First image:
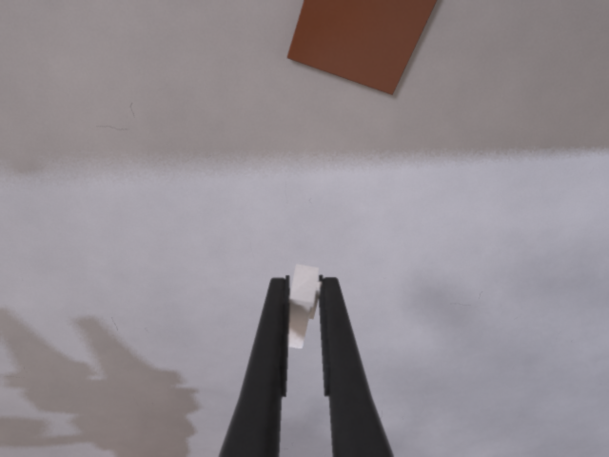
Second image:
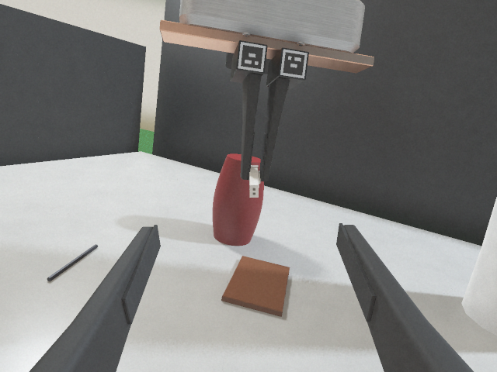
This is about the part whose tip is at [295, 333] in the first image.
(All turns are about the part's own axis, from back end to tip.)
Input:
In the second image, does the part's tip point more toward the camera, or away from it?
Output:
toward

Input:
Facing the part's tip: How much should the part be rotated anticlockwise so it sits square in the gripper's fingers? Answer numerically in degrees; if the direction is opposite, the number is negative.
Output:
-8

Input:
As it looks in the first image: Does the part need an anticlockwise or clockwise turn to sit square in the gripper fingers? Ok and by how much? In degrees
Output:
anticlockwise, 8°
